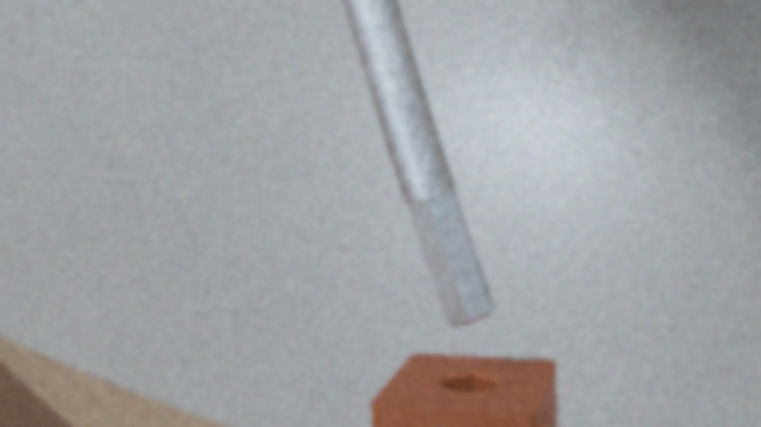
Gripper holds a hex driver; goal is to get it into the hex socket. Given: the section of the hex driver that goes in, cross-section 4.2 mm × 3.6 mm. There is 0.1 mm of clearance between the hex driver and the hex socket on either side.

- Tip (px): [472, 318]
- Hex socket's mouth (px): [468, 381]
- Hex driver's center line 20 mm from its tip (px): [391, 70]
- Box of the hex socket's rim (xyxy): [440, 372, 495, 390]
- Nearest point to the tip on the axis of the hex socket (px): [465, 324]
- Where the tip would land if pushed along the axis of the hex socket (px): [475, 373]
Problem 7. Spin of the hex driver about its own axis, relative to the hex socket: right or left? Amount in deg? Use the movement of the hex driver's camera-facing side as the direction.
Right, 7 degrees
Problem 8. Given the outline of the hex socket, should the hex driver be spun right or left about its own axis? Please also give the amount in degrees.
Left, 7 degrees
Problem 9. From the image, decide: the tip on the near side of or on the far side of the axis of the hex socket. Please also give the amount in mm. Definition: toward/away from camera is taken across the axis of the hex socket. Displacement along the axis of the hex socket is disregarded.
Far side, 2 mm
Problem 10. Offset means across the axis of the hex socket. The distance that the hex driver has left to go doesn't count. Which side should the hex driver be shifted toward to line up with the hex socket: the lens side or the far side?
the lens side
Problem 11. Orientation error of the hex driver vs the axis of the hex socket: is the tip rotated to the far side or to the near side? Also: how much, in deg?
Near side, 5 degrees
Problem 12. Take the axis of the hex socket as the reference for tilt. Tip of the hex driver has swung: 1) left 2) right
2
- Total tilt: 18 degrees
